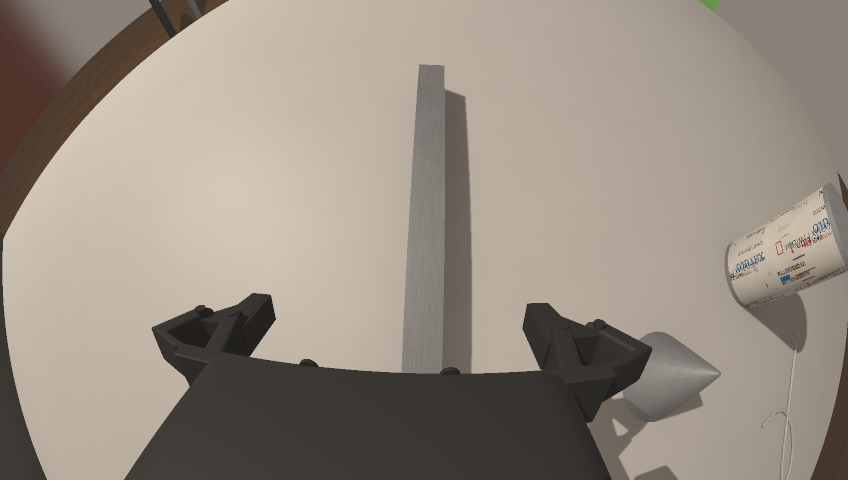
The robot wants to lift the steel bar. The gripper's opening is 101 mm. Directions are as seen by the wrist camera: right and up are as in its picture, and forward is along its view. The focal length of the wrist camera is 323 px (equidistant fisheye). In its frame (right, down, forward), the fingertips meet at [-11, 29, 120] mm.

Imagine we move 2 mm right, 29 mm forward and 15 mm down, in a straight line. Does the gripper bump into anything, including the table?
No
